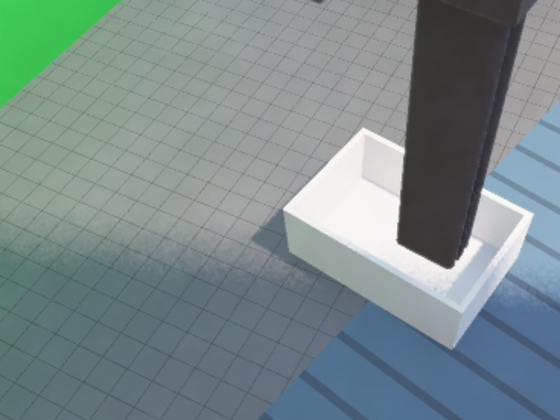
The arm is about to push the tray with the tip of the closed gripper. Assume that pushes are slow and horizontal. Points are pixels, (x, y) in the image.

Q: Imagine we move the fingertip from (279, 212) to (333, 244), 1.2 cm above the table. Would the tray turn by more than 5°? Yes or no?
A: Yes
